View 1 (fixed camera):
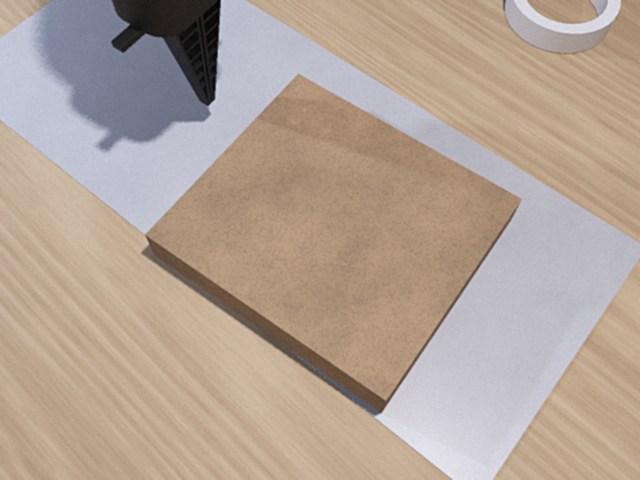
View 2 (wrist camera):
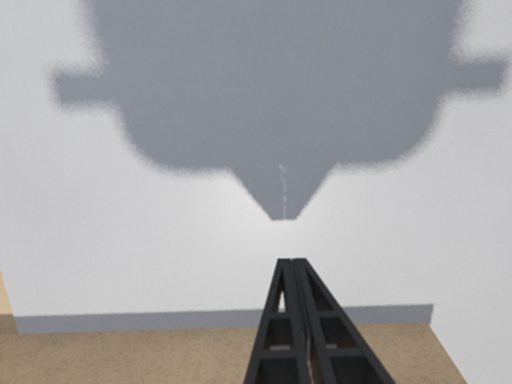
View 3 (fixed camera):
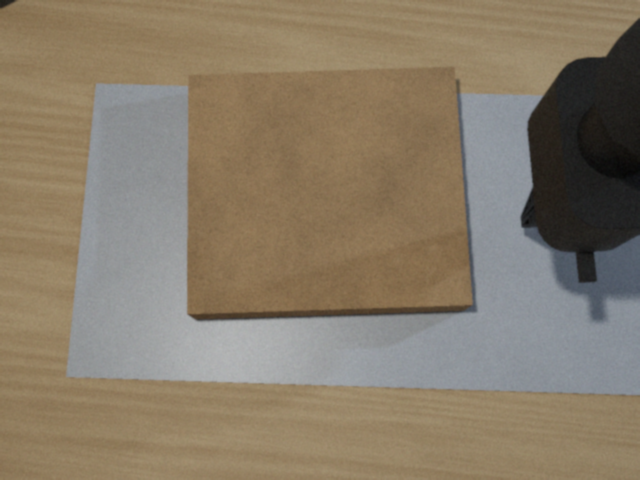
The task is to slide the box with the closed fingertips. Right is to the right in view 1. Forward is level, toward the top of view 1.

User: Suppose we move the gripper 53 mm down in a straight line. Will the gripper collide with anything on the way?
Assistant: Yes.
